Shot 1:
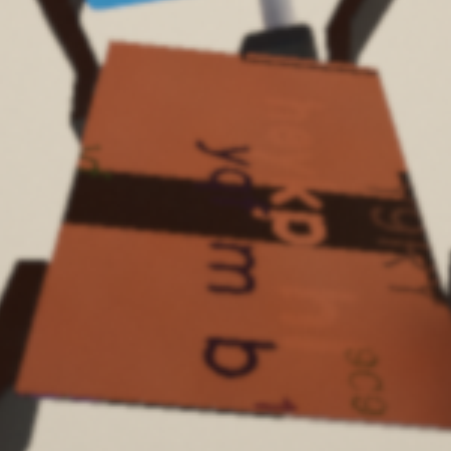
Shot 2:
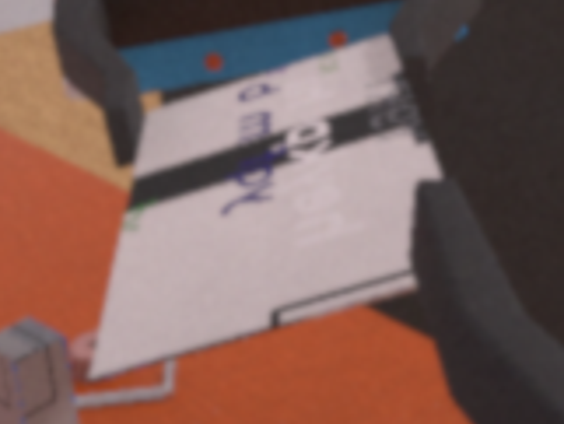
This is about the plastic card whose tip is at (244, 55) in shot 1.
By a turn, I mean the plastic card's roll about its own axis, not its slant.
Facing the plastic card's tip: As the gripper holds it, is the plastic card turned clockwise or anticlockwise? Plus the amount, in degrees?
9 degrees anticlockwise
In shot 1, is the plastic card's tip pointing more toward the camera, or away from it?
Away
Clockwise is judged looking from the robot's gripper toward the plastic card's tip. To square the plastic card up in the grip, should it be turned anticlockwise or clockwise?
Anticlockwise
